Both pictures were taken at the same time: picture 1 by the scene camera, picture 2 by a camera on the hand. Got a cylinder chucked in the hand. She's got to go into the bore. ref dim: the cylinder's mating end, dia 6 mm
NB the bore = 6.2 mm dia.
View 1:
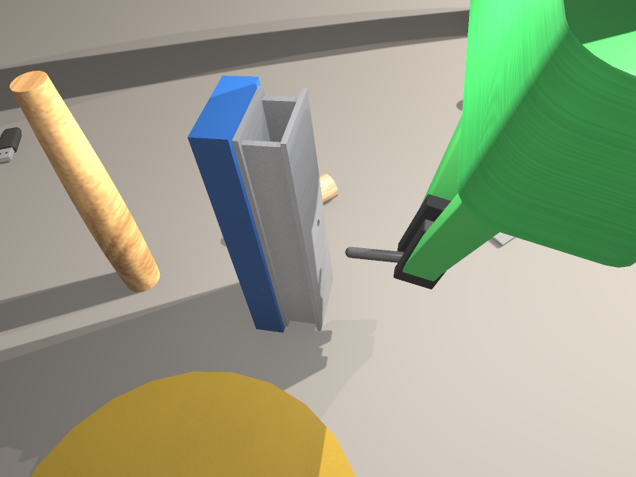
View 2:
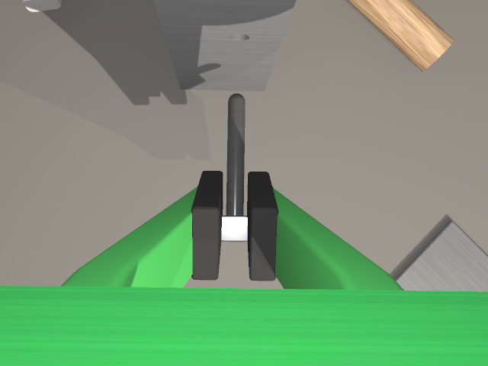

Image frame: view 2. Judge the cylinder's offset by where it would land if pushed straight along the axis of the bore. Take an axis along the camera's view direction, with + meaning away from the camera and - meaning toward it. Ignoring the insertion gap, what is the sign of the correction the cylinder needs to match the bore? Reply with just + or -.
-

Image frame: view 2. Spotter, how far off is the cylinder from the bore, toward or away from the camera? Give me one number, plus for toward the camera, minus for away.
-19.2 mm

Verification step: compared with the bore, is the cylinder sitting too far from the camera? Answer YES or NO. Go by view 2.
YES
